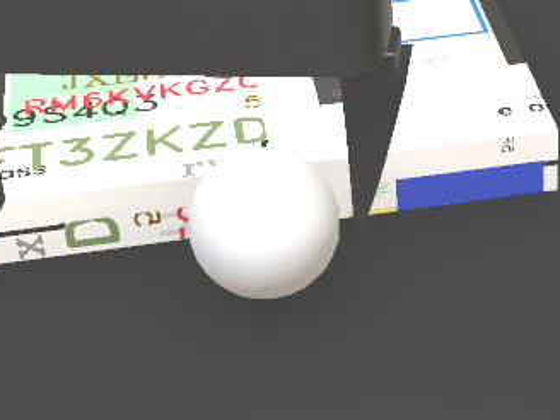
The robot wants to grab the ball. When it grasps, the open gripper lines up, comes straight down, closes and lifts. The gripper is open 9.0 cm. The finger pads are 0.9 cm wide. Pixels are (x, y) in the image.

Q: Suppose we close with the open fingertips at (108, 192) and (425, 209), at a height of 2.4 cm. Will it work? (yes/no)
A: yes
